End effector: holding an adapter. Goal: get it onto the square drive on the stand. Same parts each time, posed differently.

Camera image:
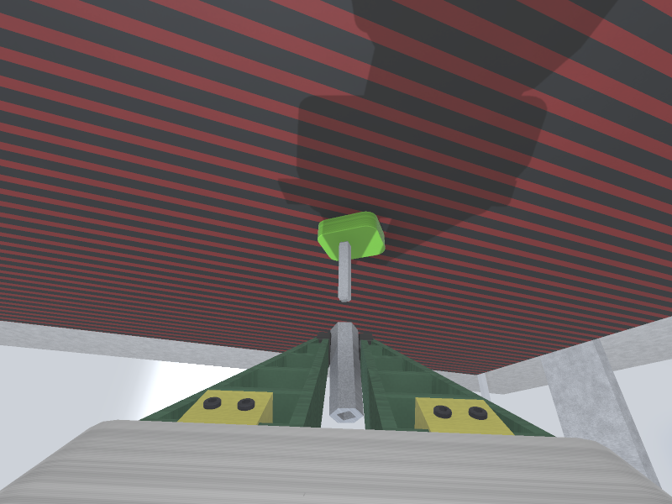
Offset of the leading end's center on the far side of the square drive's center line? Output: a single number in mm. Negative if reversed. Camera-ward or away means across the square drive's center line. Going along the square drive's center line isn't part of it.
1.9
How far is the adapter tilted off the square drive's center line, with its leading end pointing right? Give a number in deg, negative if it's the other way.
-2
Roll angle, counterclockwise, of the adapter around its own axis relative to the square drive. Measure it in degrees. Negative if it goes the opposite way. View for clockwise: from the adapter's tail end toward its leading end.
9
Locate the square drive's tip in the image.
(344, 300)
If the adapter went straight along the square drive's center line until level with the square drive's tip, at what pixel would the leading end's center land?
(344, 302)

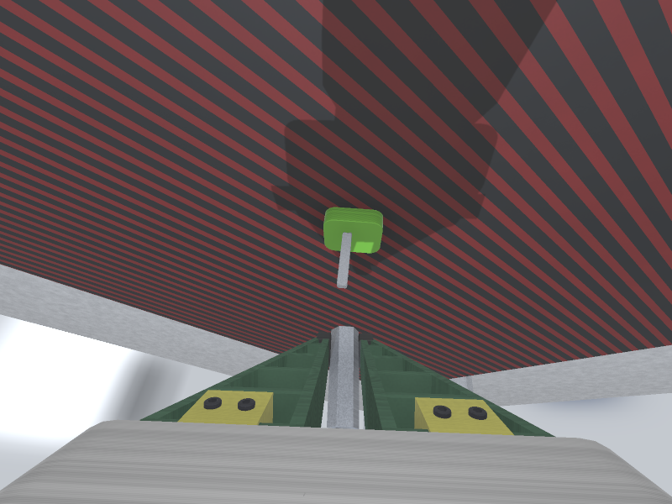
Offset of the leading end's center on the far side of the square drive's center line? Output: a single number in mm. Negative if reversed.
-2.1
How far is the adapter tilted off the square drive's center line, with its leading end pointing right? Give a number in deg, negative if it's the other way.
-4
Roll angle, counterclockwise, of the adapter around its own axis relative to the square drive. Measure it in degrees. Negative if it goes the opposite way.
23
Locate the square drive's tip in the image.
(341, 286)
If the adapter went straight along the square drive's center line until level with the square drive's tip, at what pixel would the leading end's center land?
(349, 285)

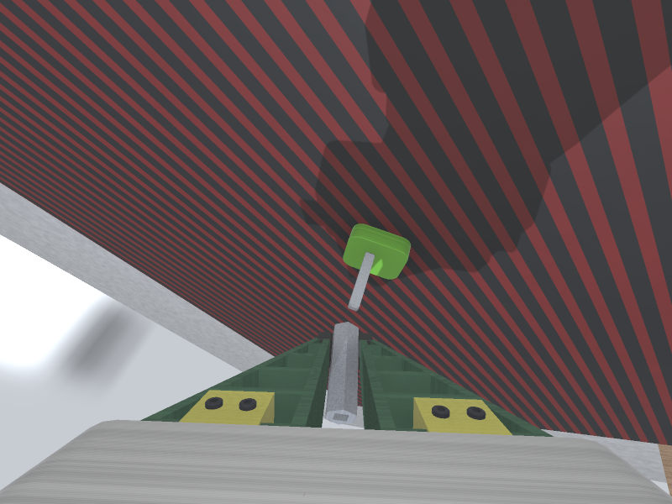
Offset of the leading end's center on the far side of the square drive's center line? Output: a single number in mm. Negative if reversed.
2.0
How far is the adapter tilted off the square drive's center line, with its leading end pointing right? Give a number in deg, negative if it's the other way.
-12
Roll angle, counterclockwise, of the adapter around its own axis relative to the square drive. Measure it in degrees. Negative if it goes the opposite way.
3
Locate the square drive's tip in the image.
(352, 308)
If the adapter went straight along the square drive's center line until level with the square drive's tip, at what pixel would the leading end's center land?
(352, 309)

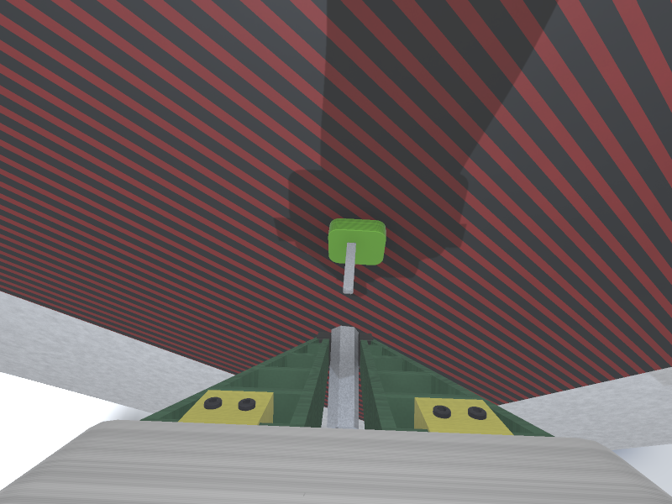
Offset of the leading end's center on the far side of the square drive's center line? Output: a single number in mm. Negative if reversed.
-1.4
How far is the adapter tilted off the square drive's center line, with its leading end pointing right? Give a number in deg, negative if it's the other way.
-3
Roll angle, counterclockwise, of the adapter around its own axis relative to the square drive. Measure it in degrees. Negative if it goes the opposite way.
18
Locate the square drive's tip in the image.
(347, 291)
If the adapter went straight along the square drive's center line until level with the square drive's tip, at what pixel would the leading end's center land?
(348, 290)

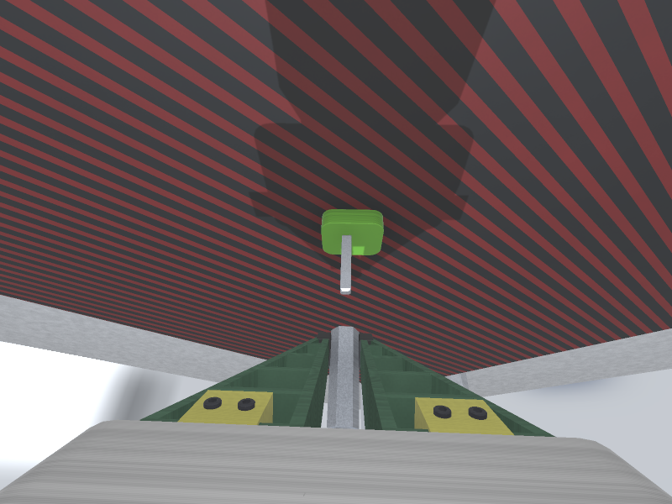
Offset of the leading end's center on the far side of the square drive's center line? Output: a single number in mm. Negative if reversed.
5.5
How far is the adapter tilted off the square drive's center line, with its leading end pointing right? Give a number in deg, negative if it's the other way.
0
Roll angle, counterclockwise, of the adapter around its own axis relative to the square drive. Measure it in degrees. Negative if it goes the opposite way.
25
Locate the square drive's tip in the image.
(345, 292)
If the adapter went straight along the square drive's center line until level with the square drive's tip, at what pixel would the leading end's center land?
(345, 297)

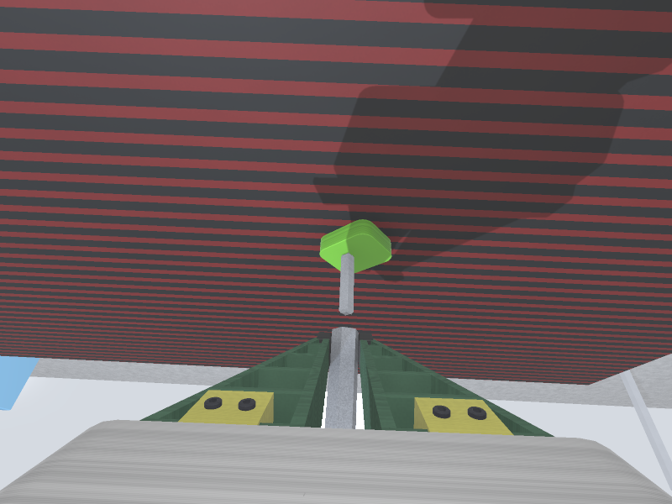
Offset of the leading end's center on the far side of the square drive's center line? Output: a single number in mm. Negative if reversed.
0.0
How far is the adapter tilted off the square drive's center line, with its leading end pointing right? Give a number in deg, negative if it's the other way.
2
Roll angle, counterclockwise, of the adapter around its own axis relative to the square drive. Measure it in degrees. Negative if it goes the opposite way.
-23
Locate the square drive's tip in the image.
(346, 313)
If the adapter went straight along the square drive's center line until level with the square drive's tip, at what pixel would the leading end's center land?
(346, 313)

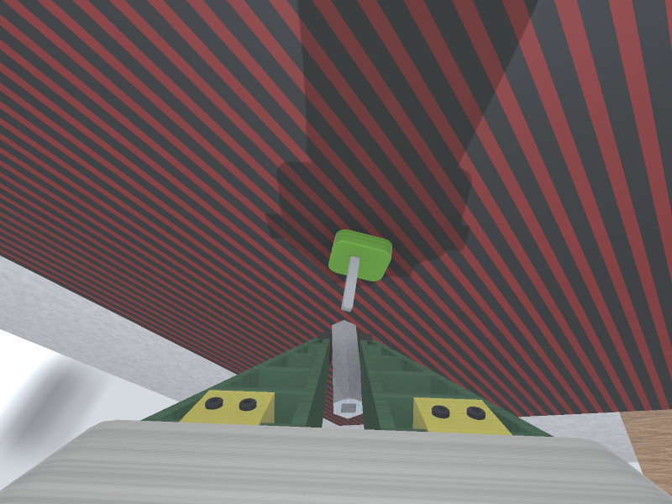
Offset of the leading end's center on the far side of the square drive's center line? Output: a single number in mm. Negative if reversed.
-1.7
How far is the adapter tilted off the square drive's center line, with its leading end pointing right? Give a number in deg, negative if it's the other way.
-9
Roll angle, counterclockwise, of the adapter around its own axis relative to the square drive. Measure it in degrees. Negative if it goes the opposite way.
11
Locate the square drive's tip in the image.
(346, 309)
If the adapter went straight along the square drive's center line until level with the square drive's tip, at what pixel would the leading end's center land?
(347, 308)

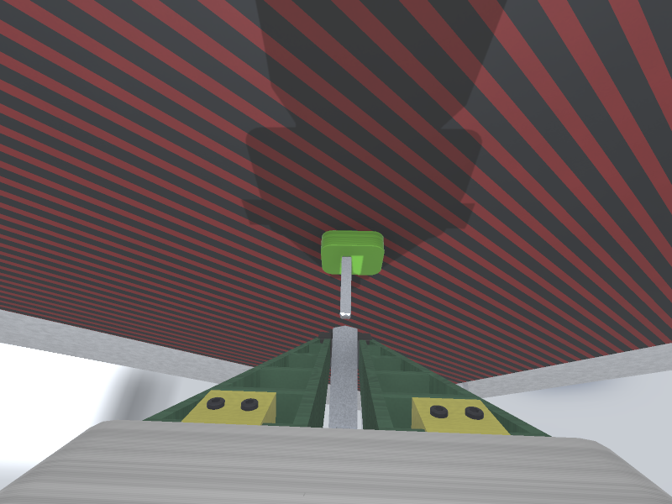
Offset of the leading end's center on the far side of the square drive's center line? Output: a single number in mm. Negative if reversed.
0.0
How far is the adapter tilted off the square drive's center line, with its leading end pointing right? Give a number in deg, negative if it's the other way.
0
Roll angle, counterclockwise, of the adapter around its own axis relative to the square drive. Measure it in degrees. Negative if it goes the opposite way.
0
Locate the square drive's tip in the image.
(345, 317)
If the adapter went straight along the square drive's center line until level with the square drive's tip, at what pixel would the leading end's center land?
(345, 317)
